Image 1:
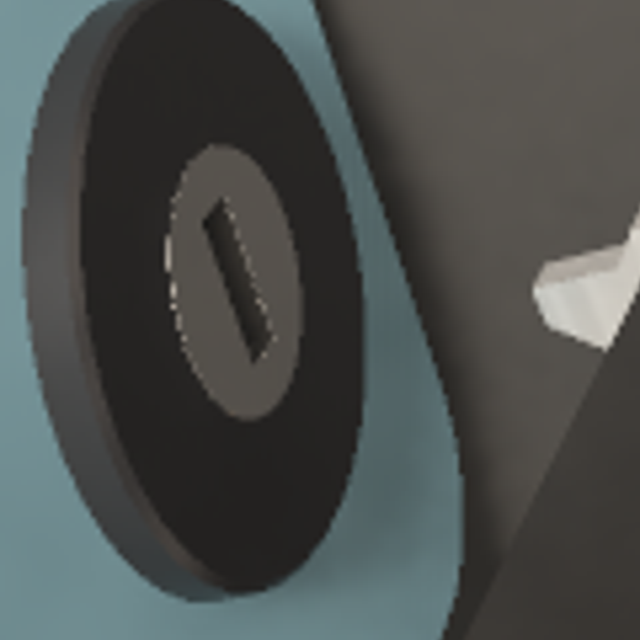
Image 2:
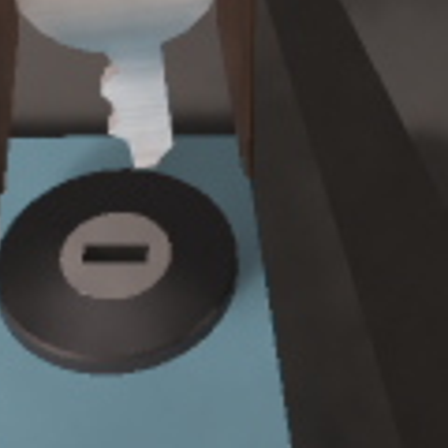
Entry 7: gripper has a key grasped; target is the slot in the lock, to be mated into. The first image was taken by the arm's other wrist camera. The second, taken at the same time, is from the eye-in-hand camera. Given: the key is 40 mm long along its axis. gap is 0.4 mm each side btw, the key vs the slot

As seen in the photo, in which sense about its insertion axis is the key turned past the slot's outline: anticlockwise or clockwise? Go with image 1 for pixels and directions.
anticlockwise

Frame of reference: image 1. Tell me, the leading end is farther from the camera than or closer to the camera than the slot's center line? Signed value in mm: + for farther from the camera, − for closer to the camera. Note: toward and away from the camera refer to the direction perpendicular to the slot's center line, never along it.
2.2

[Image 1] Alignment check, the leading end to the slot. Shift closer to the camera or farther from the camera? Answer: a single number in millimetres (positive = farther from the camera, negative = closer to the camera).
-2.2

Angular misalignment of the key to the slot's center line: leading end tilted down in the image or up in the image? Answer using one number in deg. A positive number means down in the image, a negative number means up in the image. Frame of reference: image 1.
0.0

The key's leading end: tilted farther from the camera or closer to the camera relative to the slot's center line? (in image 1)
Farther

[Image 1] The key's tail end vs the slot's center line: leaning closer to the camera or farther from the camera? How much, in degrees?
Closer, 5.6 degrees

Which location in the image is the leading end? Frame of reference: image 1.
(546, 295)

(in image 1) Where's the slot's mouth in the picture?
(237, 280)

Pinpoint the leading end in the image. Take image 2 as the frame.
(143, 160)

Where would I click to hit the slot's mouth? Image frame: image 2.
(115, 254)

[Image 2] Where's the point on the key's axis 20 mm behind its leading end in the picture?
(124, 28)

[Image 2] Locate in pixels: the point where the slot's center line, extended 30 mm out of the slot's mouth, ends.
(97, 50)

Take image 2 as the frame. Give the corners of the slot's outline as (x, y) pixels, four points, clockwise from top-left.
(84, 245), (148, 245), (147, 263), (81, 263)

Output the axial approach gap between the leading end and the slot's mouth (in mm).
14.0 mm

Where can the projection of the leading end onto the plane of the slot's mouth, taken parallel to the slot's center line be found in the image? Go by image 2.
(149, 250)

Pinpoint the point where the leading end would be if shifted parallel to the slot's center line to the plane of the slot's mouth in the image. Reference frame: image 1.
(268, 349)
